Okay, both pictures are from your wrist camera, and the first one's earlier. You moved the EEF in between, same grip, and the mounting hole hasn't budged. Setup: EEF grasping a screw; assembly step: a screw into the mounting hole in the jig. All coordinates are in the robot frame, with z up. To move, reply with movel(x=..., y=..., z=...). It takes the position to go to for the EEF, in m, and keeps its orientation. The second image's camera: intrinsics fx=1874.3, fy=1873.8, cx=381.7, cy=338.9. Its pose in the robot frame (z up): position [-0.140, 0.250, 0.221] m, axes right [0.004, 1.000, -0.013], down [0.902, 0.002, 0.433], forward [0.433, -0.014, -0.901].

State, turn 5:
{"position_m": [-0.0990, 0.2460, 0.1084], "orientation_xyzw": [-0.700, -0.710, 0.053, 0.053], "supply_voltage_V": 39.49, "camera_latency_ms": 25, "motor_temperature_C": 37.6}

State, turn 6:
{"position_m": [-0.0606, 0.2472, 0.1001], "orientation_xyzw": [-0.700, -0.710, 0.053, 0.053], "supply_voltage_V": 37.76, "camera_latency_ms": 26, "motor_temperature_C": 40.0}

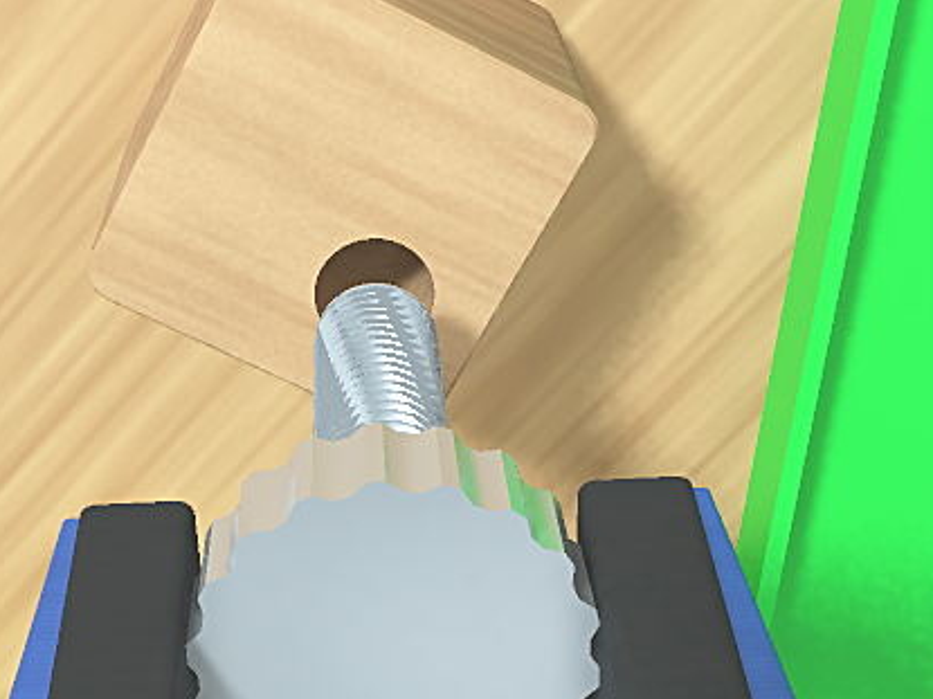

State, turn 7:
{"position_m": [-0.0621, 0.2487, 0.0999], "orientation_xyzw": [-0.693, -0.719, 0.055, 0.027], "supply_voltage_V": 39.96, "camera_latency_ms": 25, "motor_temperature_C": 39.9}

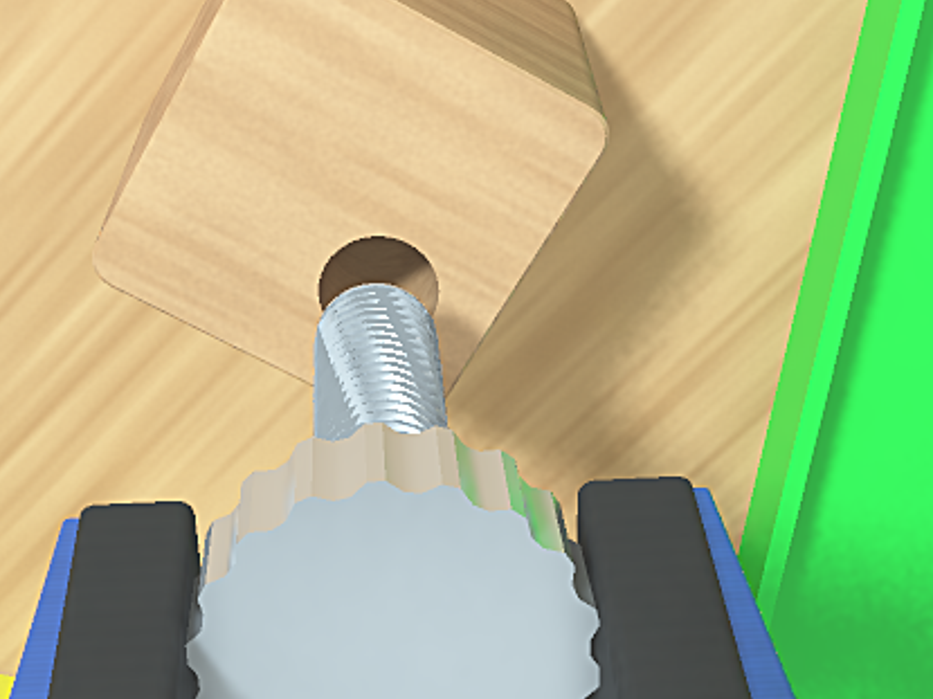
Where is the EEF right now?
[-0.0621, 0.2487, 0.0999]
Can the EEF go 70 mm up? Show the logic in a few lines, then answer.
Now at [-0.0621, 0.2487, 0.0999]
Move by [0.0000, 0.0000, 0.0700]
x: -0.0621 + 0.0000 = -0.0621
y: 0.2487 + 0.0000 = 0.2487
z: 0.0999 + 0.0700 = 0.1699
So: movel(x=-0.0621, y=0.2487, z=0.1699)
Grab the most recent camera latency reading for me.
25 ms
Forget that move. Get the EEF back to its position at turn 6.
movel(x=-0.0606, y=0.2472, z=0.1001)
